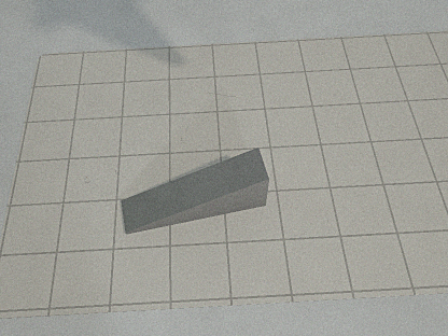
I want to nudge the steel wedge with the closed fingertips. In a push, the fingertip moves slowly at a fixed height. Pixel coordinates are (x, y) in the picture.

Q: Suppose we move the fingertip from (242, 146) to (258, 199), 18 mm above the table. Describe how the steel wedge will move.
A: It slides, and turns clockwise by about 35° (seen from above).
